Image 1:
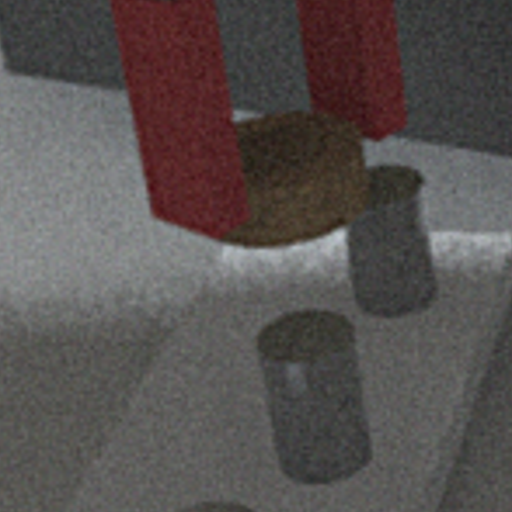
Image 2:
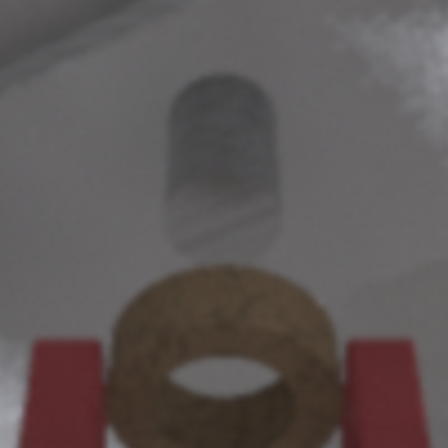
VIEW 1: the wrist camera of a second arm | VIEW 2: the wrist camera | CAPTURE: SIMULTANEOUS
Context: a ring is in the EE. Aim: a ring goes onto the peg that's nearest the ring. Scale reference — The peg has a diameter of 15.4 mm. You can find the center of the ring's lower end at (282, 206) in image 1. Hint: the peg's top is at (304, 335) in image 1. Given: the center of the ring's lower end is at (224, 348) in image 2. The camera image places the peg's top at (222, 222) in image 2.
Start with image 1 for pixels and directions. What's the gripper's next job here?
It's lined up and straight, so guide it straight on.
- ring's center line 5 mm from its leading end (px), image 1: (278, 176)
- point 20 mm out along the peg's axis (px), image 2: (222, 330)
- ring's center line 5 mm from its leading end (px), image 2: (224, 380)
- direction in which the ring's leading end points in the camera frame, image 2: [0.00, -0.63, 0.77]
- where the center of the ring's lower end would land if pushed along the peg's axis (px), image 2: (224, 221)
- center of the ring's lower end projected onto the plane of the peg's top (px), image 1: (304, 336)
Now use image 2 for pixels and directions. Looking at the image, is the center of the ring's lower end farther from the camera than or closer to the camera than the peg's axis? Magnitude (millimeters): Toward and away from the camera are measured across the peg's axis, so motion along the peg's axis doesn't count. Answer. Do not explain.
0 mm
